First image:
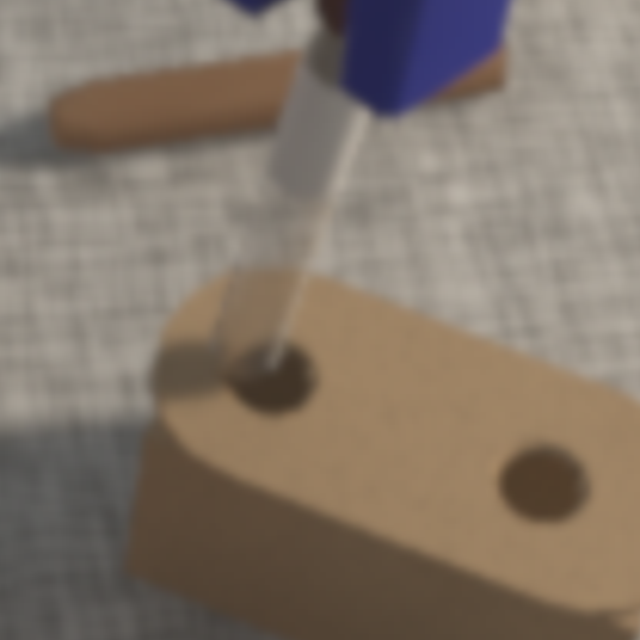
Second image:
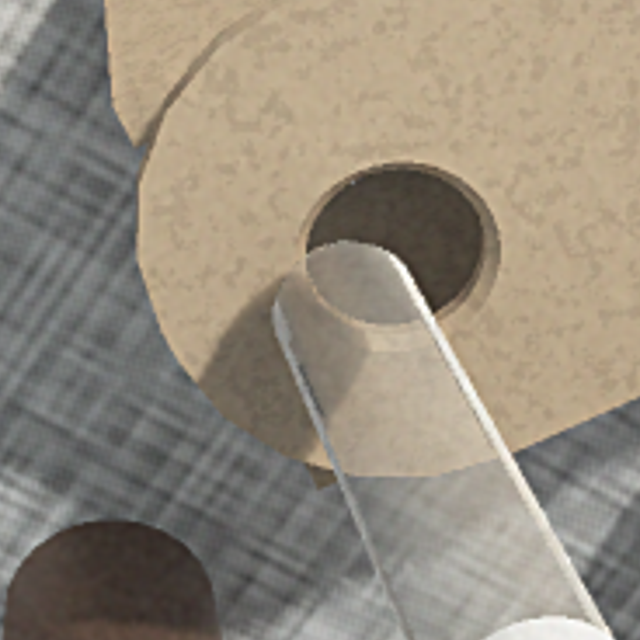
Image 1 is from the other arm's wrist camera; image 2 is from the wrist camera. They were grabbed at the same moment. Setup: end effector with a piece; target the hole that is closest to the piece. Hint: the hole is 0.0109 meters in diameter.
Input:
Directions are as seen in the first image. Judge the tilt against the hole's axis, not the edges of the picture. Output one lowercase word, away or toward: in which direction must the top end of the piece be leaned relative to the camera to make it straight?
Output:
away
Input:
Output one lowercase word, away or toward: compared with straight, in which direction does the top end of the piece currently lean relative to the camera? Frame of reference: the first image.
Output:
toward
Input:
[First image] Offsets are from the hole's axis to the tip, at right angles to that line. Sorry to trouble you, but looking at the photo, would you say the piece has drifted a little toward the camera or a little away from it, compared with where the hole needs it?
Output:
away
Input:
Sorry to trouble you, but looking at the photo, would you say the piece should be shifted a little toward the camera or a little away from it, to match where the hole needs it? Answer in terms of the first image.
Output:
toward
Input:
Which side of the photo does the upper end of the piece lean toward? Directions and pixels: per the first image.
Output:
The right.
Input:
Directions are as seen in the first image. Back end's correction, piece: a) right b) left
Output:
b
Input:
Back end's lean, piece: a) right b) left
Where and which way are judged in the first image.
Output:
a
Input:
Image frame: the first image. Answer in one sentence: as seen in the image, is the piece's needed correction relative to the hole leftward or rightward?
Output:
Its needed correction is rightward.
